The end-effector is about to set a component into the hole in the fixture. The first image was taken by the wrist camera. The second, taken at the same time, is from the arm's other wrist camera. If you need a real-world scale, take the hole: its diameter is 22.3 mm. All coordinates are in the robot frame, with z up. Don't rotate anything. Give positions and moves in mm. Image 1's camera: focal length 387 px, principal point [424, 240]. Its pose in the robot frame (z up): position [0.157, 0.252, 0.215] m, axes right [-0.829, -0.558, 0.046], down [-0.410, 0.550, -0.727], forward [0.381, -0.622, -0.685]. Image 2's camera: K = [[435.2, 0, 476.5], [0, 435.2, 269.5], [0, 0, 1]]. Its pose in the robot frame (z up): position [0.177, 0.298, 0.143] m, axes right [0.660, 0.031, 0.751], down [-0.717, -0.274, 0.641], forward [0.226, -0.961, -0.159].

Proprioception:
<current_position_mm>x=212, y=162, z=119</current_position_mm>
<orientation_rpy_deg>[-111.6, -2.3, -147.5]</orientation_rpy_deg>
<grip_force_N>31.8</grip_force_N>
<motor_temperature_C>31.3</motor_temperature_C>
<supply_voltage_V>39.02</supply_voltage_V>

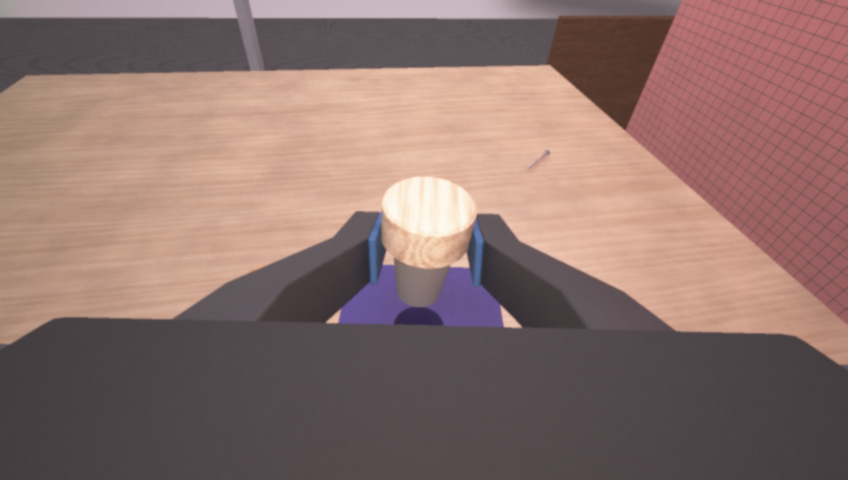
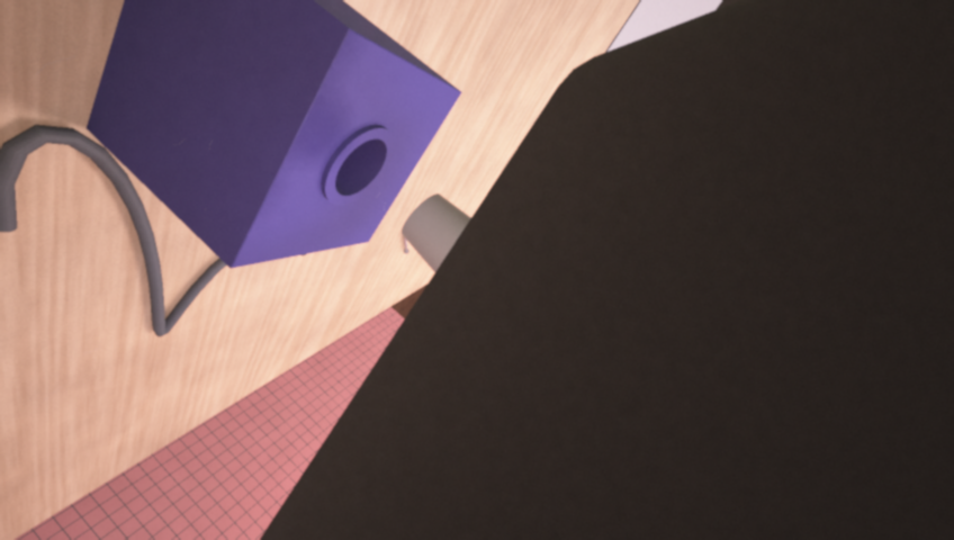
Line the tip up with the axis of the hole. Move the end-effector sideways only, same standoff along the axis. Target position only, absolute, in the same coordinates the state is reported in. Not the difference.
x=211, y=161, z=119

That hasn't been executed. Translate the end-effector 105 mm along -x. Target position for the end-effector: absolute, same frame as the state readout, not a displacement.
x=107, y=162, z=119
